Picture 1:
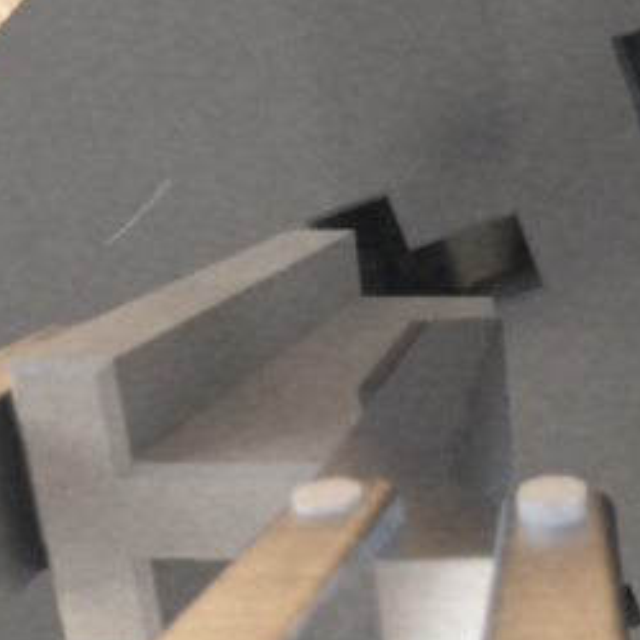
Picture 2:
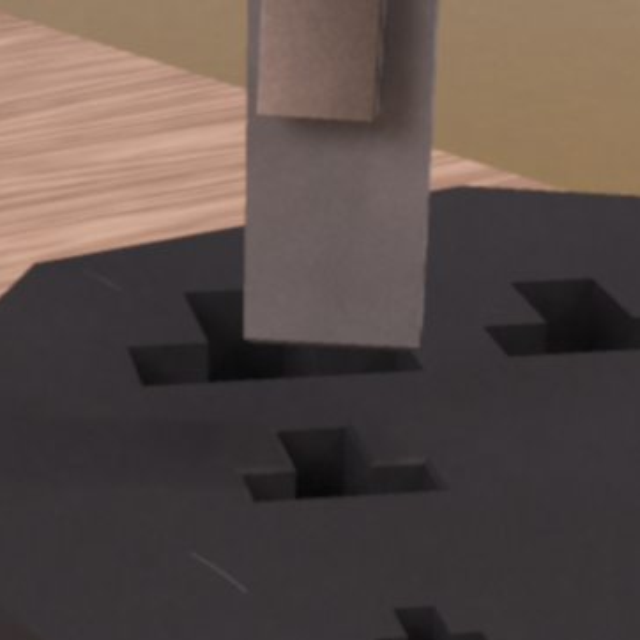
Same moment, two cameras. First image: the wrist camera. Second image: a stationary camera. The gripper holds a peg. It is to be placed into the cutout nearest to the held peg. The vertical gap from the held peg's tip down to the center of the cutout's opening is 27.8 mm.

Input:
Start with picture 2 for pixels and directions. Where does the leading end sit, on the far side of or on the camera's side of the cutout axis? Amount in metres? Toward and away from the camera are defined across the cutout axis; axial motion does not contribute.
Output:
0.0006 m to the camera's side
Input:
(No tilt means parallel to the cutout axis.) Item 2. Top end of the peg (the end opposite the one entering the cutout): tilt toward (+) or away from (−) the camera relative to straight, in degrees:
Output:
2°
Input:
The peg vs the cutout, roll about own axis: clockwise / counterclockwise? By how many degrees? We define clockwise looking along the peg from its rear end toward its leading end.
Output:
18° clockwise
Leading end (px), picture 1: (399, 326)
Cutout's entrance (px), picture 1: (439, 282)
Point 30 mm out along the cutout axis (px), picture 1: (398, 324)
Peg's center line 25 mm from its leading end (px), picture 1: (345, 374)
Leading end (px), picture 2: (338, 317)
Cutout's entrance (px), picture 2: (329, 458)
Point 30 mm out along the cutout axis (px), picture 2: (334, 304)
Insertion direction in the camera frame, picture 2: [0.01, 0.89, 0.45]
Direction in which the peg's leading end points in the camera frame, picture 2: [0.02, 0.87, 0.49]
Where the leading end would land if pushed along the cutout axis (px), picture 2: (334, 459)
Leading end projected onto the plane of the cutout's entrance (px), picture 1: (437, 287)
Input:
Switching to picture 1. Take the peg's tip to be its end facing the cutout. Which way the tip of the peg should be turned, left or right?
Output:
It should be turned to the left.
